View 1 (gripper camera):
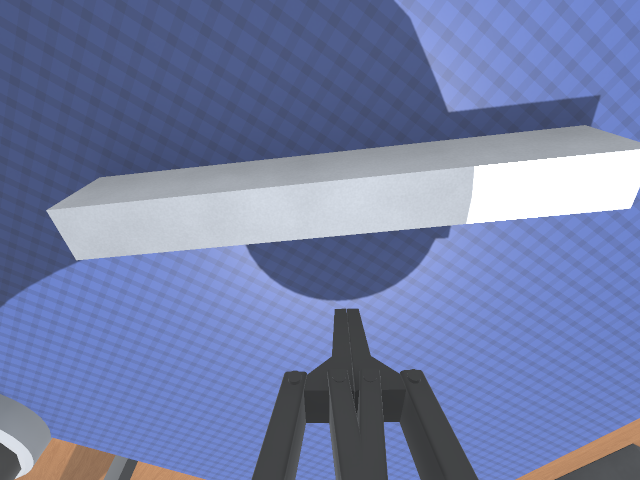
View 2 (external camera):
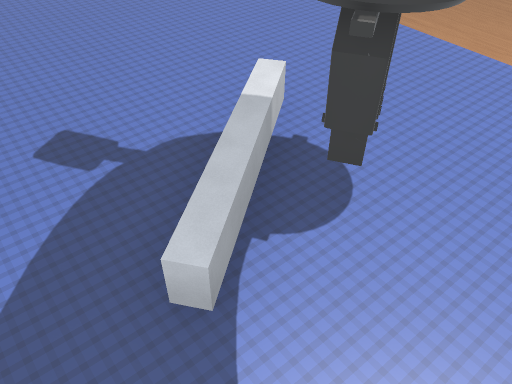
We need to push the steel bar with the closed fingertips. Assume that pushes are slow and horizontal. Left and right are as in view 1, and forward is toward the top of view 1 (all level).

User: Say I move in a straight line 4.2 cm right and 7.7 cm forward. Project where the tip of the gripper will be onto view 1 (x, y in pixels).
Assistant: (485, 154)

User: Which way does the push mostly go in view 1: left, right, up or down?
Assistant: up

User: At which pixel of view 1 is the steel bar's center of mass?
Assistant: (336, 191)

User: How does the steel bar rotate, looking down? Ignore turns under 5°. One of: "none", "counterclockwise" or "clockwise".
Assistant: counterclockwise
